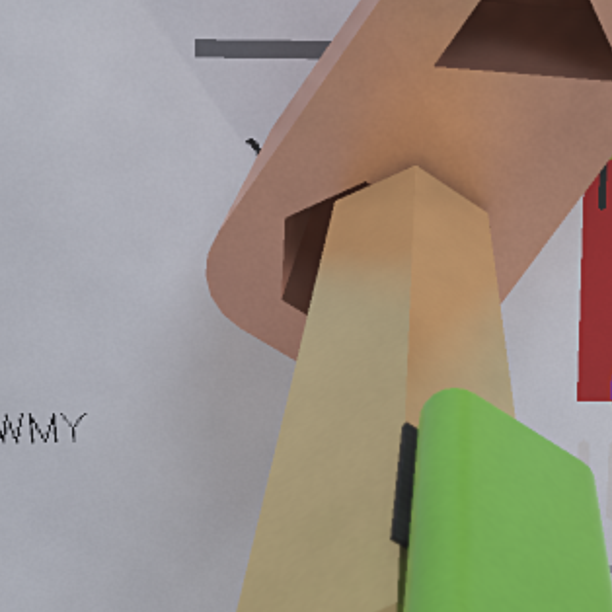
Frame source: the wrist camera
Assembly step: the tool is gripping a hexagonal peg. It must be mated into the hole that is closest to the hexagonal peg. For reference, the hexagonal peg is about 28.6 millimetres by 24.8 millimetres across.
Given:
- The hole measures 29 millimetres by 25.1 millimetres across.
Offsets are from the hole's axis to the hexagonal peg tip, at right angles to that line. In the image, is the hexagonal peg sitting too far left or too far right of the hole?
Right

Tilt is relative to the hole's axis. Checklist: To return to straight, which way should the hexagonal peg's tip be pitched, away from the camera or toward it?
The tip should be pitched 3° toward the camera.

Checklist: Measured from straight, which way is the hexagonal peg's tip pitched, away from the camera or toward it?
The tip is pitched 3° away from the camera.

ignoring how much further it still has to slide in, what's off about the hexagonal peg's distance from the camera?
it's too close

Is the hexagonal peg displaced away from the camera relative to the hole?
No
